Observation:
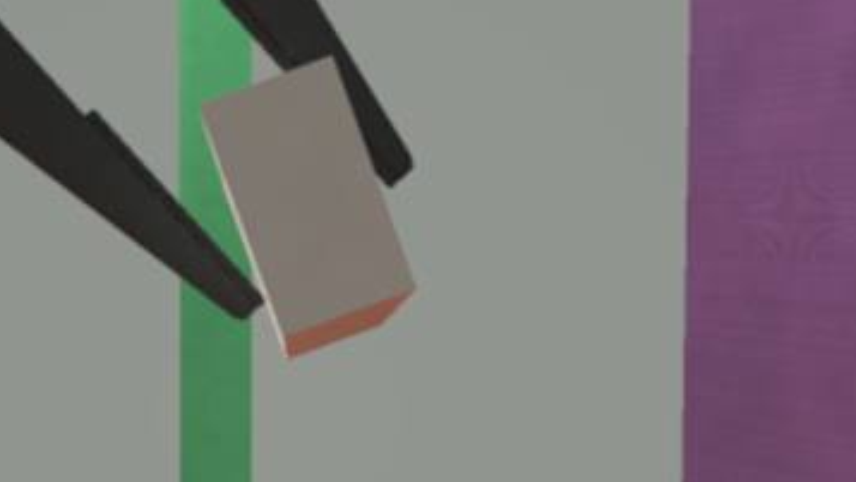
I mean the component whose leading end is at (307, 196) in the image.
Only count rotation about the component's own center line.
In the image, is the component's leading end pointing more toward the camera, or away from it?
toward

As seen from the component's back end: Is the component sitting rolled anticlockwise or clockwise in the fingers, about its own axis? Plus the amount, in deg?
anticlockwise, 22°

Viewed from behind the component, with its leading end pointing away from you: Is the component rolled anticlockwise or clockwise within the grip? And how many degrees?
anticlockwise, 22°
